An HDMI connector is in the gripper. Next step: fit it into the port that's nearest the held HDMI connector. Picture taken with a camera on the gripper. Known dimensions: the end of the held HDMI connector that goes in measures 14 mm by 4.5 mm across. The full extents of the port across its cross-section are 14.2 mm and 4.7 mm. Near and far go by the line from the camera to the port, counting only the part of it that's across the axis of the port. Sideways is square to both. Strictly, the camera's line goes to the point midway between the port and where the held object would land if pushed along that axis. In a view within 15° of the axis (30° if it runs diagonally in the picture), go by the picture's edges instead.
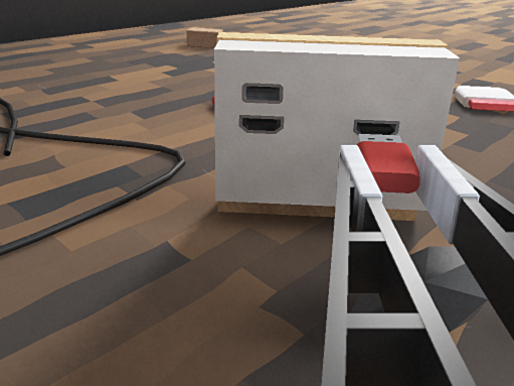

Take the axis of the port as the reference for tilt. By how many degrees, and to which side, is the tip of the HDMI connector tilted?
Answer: 3.7° to the right
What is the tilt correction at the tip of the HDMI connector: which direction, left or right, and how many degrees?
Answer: Left, 3.7°
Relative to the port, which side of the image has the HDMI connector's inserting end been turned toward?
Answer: Right
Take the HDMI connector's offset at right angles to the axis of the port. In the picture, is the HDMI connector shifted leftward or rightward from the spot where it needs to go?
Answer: It's shifted leftward.
